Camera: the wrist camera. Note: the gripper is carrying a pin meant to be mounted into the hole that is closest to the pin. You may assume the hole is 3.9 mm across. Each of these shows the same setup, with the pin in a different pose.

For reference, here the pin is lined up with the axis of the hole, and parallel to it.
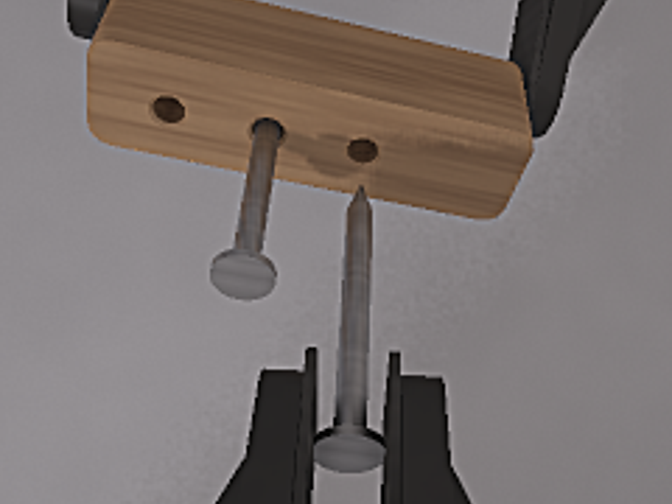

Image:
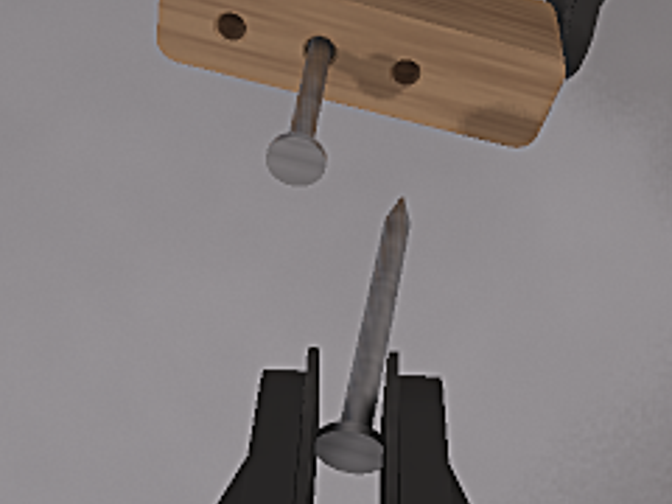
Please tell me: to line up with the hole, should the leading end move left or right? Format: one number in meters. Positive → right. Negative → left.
-0.0006

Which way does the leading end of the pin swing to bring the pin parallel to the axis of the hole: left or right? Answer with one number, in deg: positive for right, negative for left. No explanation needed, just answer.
-5

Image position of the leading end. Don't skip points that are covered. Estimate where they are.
(402, 198)

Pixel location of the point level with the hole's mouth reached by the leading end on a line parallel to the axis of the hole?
(408, 100)

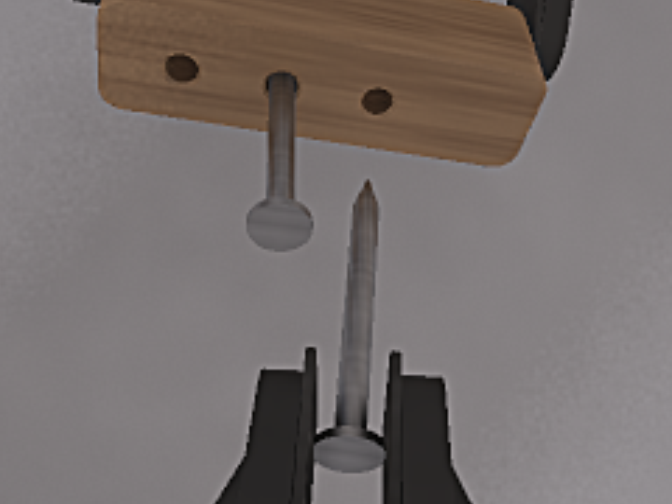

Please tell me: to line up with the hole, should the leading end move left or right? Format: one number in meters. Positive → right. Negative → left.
0.0021

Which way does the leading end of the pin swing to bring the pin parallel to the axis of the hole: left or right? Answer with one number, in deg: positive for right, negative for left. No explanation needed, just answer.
-6

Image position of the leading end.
(367, 181)

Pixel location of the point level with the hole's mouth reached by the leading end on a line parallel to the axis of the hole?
(362, 124)

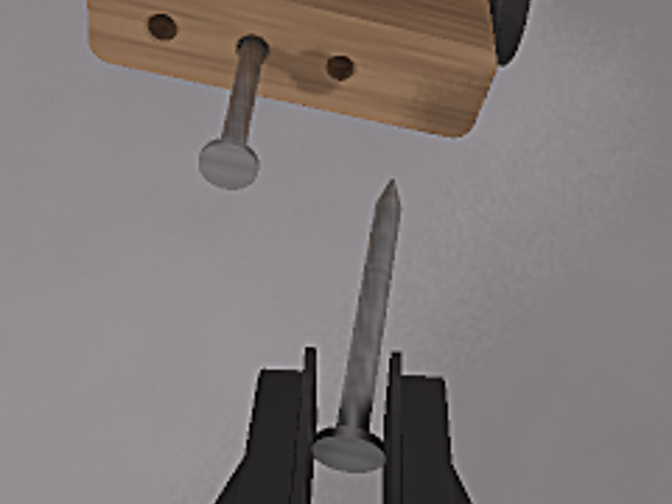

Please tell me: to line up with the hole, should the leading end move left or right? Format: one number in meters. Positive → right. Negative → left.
-0.0073

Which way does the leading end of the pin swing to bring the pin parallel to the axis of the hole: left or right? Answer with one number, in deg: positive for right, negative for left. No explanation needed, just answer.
-6

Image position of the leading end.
(392, 180)

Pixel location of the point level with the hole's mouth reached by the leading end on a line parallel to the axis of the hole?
(393, 73)

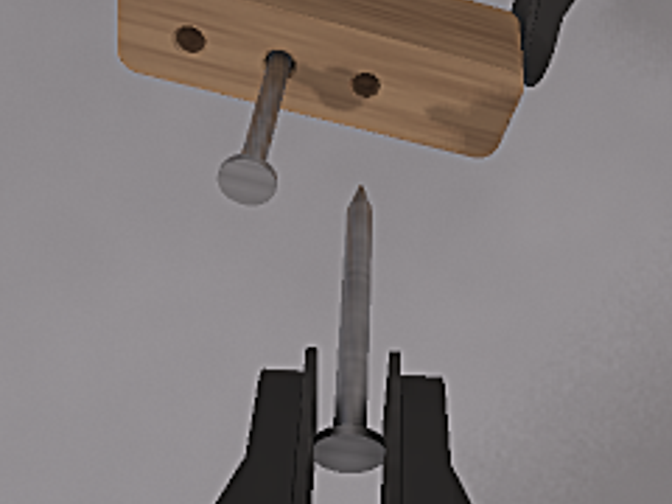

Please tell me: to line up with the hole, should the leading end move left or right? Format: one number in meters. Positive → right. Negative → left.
-0.0011

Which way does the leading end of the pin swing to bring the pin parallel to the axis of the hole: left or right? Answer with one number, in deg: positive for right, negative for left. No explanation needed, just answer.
3

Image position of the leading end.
(360, 186)

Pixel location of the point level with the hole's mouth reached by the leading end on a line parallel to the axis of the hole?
(373, 88)

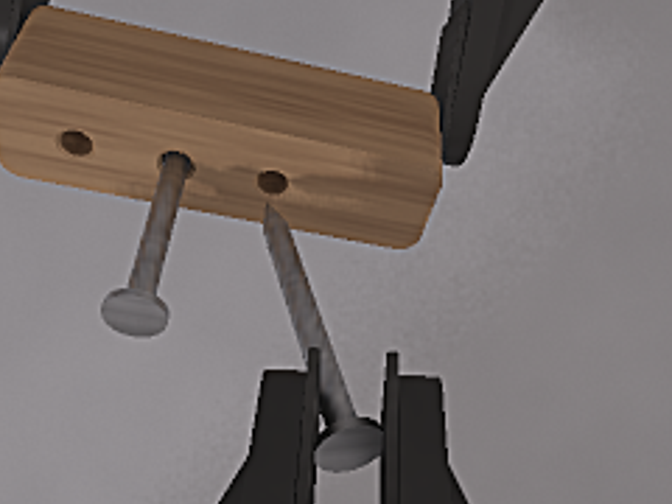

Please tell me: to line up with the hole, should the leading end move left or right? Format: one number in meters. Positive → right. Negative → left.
0.0002

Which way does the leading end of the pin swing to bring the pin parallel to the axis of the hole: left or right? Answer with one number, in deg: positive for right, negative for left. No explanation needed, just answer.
17

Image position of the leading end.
(267, 204)

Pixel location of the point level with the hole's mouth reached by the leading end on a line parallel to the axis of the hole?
(271, 176)

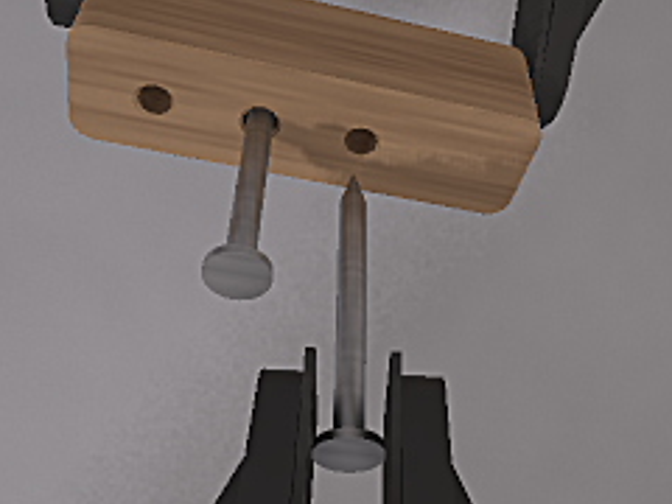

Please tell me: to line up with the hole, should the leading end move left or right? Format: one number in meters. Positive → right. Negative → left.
0.0008

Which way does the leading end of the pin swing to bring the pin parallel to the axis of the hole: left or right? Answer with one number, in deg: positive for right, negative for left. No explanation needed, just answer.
0

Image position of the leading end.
(353, 176)

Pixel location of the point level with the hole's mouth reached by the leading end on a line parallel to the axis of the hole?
(353, 162)

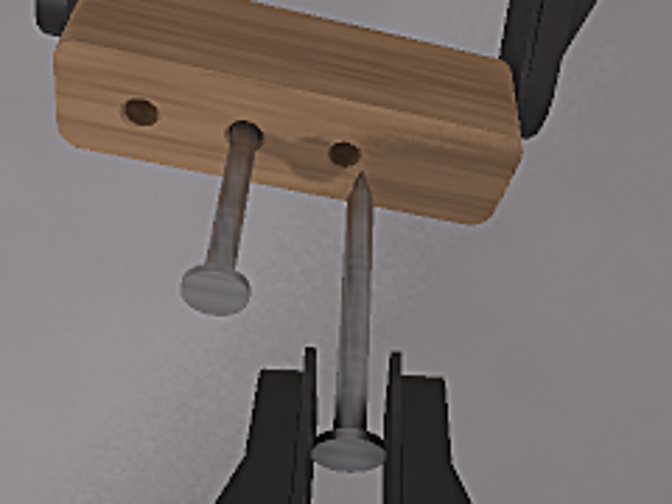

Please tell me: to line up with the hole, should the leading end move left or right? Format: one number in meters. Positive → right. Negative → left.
-0.0022

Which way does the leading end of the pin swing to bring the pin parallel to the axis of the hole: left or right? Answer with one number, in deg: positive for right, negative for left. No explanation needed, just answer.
0

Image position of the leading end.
(361, 172)

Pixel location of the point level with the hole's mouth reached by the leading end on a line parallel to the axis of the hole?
(362, 158)
